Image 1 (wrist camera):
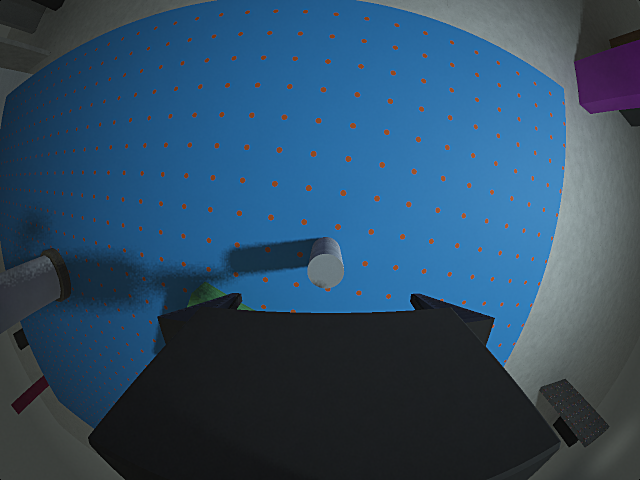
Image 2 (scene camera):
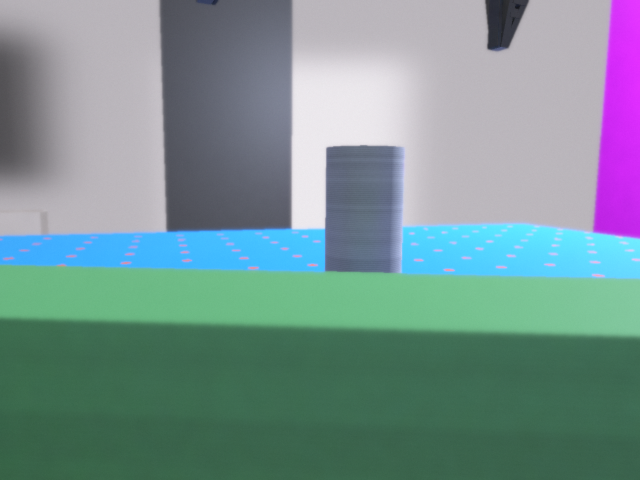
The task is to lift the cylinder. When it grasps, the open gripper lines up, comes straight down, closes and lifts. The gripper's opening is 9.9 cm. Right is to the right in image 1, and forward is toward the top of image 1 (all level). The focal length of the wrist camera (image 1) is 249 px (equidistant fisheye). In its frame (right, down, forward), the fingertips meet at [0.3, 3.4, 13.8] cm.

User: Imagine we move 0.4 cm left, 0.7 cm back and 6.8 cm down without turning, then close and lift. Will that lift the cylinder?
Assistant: Yes

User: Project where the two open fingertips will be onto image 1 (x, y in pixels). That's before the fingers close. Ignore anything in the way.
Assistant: [263, 269] and [379, 269]

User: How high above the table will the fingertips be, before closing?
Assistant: 2.3 cm
